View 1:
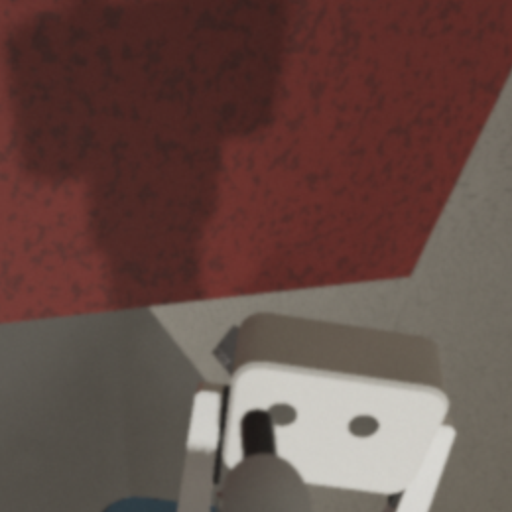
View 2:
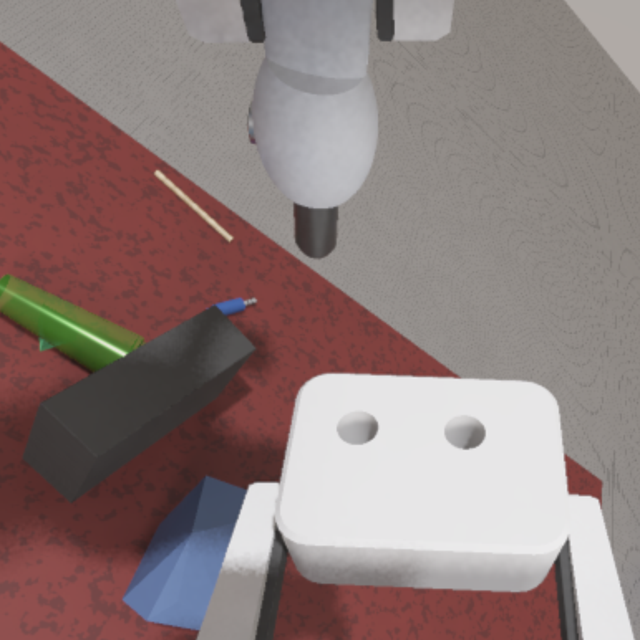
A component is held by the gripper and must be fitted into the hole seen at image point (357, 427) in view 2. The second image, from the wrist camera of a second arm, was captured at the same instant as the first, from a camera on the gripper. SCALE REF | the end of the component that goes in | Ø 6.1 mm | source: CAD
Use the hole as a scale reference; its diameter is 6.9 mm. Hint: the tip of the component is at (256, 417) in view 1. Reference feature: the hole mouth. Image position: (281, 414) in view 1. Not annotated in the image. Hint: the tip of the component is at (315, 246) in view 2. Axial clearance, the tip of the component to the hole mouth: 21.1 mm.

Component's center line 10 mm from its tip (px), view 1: (260, 464)
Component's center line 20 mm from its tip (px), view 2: (316, 119)
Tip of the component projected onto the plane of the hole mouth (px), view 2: (332, 345)
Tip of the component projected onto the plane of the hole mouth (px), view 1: (263, 340)

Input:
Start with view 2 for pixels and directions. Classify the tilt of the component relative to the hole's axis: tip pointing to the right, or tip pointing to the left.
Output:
Left

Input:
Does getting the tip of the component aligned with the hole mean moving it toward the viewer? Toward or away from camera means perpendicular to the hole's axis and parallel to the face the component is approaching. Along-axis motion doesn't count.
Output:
Yes

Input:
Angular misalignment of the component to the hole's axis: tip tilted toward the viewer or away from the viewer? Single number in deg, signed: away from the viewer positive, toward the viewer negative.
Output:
8

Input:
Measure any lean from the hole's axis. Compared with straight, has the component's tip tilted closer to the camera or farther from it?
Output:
Farther from the camera.

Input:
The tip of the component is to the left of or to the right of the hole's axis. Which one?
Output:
Left

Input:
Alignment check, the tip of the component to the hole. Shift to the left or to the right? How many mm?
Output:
2.2 mm right
